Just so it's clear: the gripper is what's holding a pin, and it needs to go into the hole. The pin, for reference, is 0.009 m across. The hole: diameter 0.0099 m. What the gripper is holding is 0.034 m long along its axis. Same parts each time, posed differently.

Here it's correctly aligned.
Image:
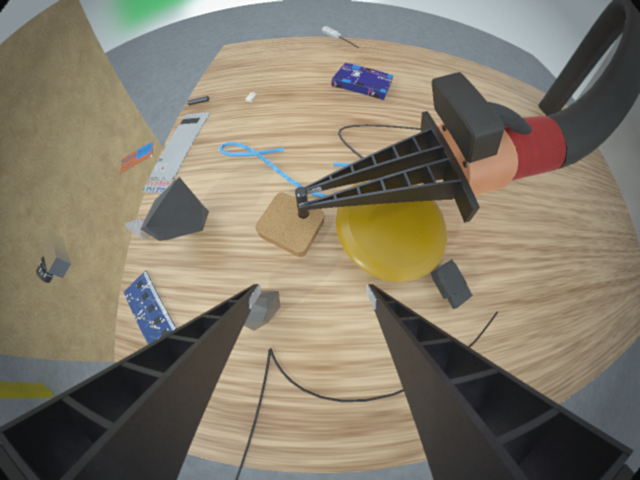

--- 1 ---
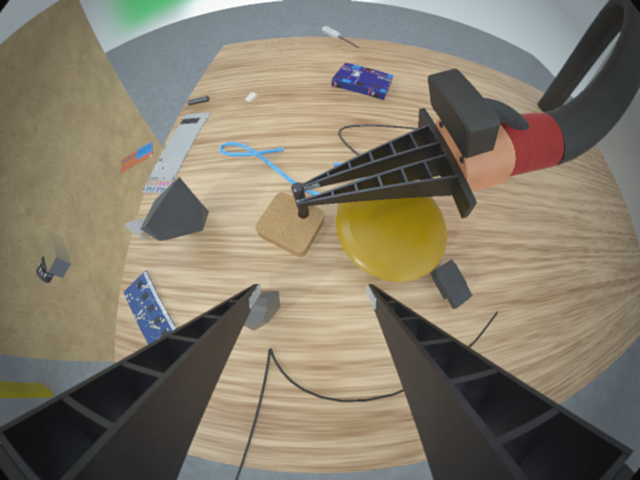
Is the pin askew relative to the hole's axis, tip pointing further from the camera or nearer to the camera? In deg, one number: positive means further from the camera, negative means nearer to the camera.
-5
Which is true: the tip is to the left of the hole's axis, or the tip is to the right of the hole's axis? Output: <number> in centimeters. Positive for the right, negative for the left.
+0.05
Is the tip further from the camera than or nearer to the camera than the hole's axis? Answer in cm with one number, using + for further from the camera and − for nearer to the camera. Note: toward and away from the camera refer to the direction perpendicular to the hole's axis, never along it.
+0.14
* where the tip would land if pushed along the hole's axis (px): (303, 212)
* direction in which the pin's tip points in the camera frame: [0.09, 0.43, 0.90]

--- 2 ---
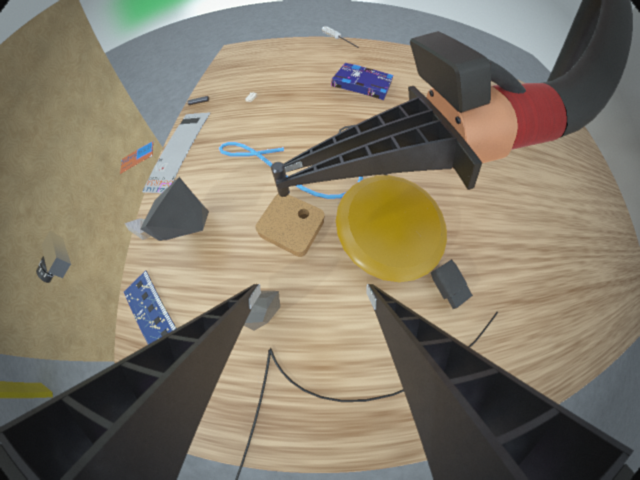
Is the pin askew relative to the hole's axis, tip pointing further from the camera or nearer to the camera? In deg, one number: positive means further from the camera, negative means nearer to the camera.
+2
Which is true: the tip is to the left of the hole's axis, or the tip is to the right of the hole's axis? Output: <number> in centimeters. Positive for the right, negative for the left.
-1.24
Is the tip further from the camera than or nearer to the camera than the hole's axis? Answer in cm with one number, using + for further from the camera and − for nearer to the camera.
+0.68
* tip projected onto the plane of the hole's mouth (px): (287, 209)
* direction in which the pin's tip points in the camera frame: [0.00, 0.33, 0.94]

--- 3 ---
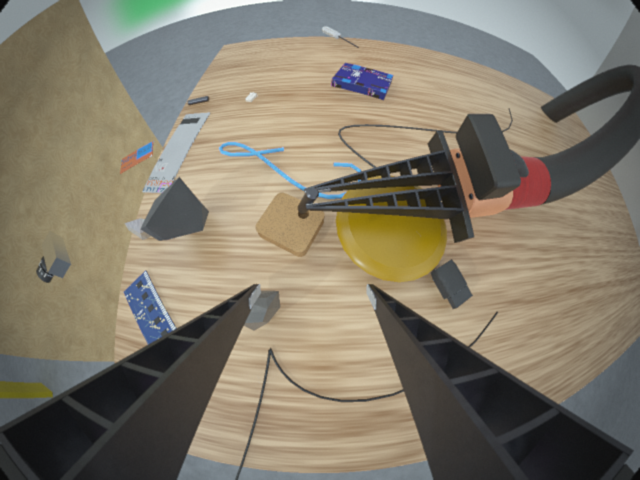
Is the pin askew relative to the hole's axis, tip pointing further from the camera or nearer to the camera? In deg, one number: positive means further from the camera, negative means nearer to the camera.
+11
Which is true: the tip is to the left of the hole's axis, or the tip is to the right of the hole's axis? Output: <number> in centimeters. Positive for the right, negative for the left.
-0.04
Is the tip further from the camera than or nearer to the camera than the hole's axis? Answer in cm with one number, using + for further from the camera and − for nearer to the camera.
-0.13
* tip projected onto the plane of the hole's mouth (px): (303, 215)
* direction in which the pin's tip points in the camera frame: [-0.27, 0.20, 0.94]
